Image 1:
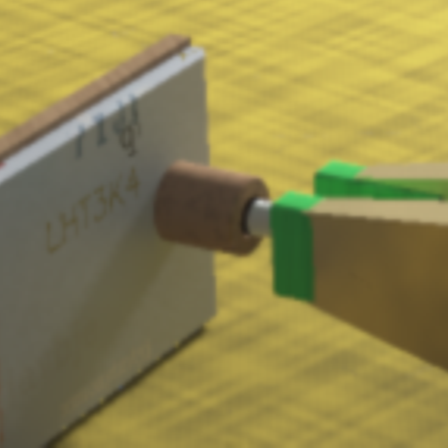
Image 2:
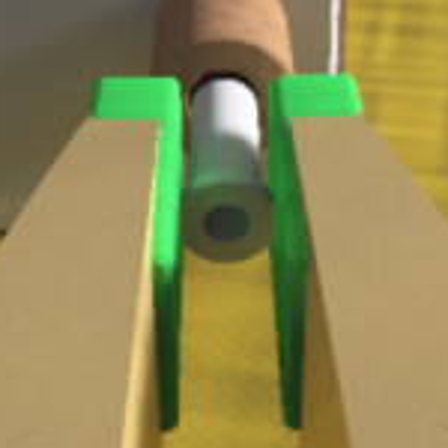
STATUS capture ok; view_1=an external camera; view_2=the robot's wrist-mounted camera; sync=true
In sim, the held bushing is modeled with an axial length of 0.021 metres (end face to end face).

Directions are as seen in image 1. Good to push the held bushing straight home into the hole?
Yes. It's lined up and straight, so push it straight in.
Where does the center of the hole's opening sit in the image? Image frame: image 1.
x=251, y=216
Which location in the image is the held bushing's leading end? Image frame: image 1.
x=256, y=217
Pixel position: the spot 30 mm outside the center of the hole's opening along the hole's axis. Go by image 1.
x=386, y=244
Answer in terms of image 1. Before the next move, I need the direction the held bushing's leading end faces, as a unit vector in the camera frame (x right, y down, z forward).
[-0.86, -0.08, 0.50]
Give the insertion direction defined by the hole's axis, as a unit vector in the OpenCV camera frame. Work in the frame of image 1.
[-0.86, -0.08, 0.50]
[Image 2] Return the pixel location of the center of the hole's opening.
x=222, y=102
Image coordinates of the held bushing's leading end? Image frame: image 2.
x=223, y=108
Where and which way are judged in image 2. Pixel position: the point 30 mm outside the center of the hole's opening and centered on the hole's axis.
x=226, y=276
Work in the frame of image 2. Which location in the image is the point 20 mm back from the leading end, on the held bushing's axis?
x=226, y=217
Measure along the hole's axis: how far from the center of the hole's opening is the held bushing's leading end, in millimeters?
1 mm
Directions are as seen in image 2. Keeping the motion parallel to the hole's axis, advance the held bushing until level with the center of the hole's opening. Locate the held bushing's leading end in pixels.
x=223, y=102
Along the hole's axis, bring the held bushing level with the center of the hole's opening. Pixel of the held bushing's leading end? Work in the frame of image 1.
x=251, y=216
